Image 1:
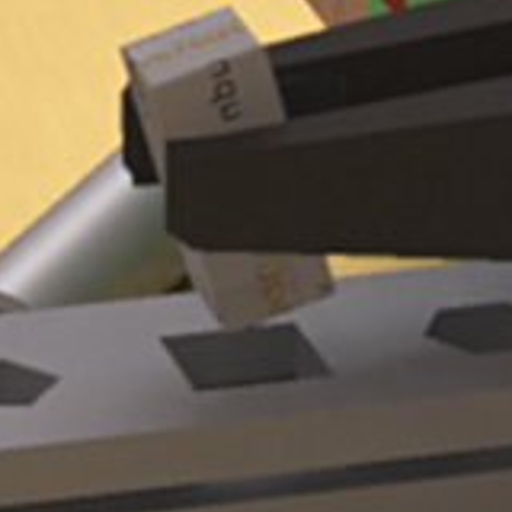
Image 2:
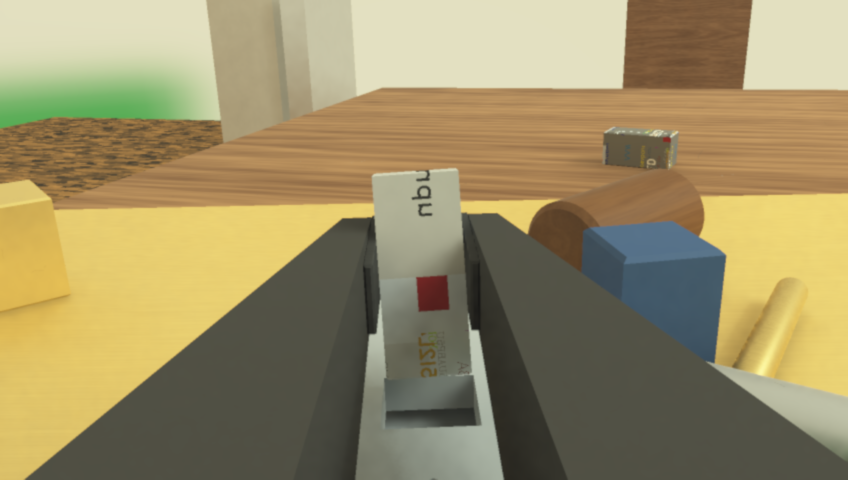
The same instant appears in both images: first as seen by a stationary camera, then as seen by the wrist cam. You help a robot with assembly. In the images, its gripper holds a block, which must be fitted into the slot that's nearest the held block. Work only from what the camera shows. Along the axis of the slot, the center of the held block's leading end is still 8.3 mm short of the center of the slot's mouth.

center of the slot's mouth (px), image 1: [245, 356]
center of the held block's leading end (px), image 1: [265, 292]
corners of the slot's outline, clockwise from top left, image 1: [157, 337], [294, 321], [336, 375], [195, 391]
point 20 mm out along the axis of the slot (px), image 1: [245, 207]
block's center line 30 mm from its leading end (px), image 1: [202, 84]
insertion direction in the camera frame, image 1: [0.04, 0.91, 0.40]
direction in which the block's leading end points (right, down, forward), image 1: [0.31, 0.83, 0.46]
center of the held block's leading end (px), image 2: [429, 368]
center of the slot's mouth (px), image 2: [429, 400]
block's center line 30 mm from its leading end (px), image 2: [417, 203]
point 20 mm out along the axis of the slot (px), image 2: [426, 303]
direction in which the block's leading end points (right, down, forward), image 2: [0.07, 1.00, 0.04]
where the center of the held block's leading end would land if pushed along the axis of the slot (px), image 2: [430, 407]
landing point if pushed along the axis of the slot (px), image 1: [265, 353]
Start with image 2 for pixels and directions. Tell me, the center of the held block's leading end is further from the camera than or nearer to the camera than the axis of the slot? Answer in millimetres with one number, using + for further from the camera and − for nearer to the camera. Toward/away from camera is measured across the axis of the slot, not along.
-3
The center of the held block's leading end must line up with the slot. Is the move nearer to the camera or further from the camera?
further
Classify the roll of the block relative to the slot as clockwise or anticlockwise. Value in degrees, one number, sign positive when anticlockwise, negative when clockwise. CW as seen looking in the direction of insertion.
0.0
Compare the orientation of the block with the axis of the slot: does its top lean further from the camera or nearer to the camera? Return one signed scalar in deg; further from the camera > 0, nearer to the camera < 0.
16.0
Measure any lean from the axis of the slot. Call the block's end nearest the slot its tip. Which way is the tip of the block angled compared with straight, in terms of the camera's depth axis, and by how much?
Toward the camera, 16.0°
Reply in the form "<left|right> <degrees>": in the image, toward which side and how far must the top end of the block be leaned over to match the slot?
right 2.1
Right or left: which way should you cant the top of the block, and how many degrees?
Right, 2.1 degrees
